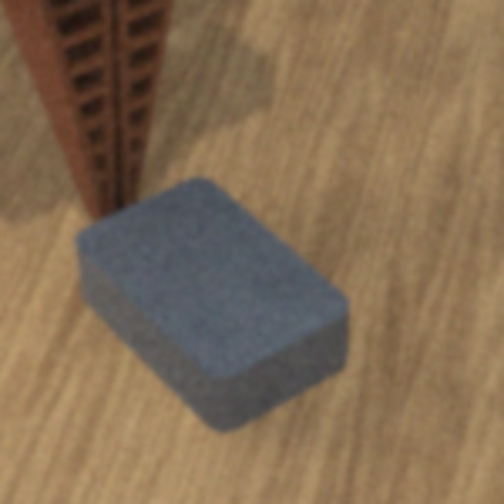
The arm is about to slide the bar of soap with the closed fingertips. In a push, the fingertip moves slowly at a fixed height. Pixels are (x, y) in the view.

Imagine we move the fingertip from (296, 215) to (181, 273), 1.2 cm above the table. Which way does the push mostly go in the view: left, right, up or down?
left

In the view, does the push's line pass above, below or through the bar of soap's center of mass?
Above it

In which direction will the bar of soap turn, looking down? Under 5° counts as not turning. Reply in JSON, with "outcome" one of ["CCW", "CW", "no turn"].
{"outcome": "CCW"}
